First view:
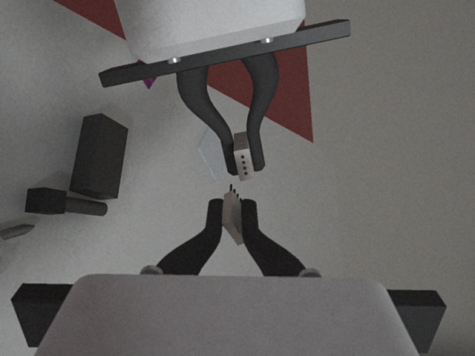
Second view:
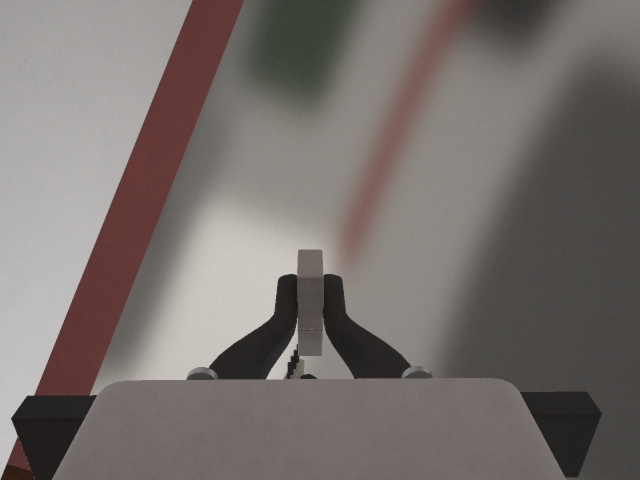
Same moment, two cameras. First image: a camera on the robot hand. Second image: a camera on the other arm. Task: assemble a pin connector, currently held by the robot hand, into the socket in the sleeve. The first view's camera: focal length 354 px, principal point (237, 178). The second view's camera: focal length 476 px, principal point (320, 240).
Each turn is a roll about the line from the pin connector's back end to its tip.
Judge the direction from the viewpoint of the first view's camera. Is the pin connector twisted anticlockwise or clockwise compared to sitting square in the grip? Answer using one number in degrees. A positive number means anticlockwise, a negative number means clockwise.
31.2
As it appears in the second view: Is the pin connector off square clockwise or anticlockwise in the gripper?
Clockwise
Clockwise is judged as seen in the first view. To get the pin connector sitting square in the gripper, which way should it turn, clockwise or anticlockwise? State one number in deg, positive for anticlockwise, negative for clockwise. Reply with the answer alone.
-31.2
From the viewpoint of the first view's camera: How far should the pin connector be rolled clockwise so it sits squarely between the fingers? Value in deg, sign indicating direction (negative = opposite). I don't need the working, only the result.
31.2
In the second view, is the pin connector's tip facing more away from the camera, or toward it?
Toward
